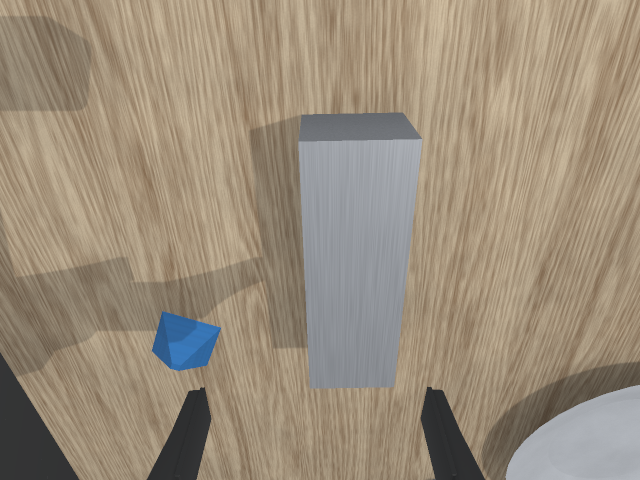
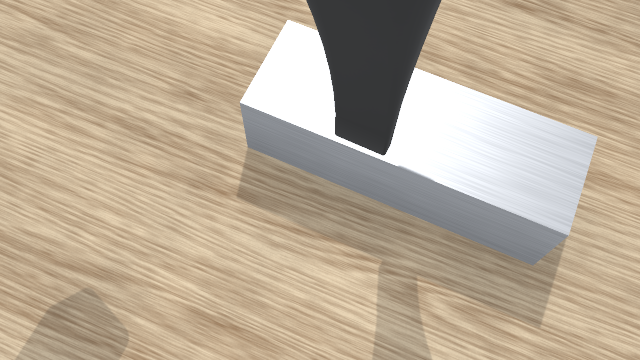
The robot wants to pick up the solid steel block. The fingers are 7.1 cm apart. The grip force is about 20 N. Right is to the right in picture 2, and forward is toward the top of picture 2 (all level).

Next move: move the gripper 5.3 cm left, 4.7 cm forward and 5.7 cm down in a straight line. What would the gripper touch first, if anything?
Nothing
